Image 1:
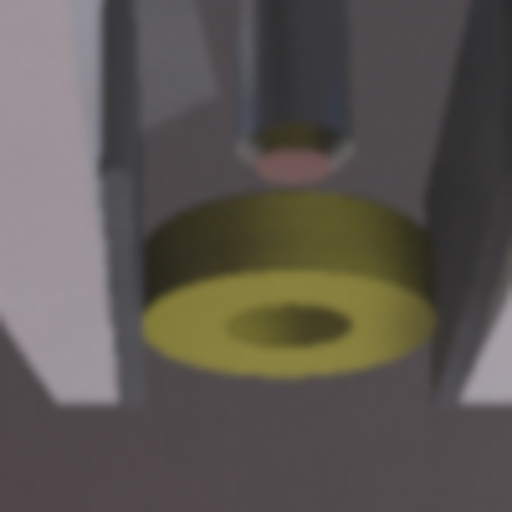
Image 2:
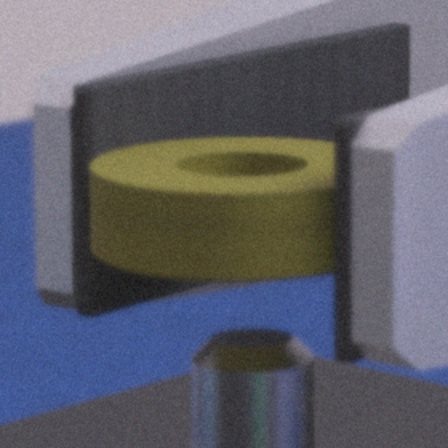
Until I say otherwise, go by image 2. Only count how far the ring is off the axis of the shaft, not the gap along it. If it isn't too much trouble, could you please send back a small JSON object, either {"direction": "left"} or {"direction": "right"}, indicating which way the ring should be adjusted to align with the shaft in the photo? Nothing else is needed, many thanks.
{"direction": "right"}

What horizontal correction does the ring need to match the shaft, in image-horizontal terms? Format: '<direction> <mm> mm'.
right 0.7 mm
